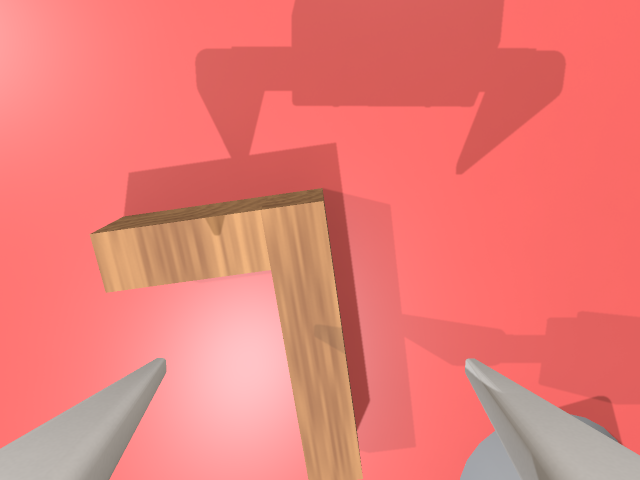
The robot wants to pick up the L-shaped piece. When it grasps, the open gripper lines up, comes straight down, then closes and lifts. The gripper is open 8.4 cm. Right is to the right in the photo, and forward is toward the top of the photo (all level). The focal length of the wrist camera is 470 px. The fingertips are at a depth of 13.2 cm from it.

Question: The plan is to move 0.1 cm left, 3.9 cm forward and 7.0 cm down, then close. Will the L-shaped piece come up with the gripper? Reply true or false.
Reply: false

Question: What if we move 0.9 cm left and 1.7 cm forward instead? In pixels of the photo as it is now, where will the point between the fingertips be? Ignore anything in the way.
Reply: [281, 309]

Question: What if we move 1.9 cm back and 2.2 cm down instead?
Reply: [316, 382]

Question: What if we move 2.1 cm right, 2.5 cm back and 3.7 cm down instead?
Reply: [373, 374]
